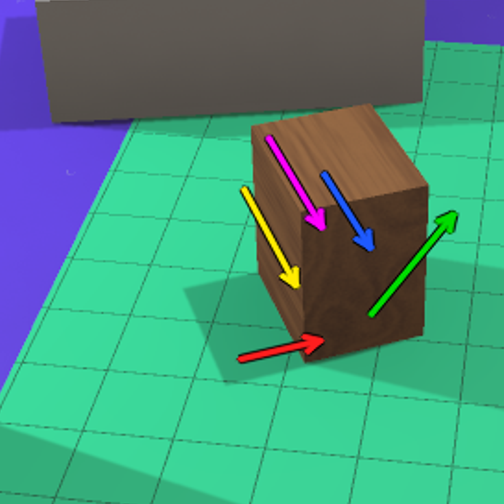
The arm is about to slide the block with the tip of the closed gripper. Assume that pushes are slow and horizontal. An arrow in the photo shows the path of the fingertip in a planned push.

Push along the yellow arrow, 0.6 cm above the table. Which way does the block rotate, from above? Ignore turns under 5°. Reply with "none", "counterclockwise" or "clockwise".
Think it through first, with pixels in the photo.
The push goes from [244, 189] to [296, 285].
In the photo, it goes mostly down.
The center of mass is at [337, 231]. Projected to the push's height, it's at [338, 286].
The push's line passes left of the center of mass.
Pushing down, left of the center of mass, turns it counterclockwise.
Answer: counterclockwise
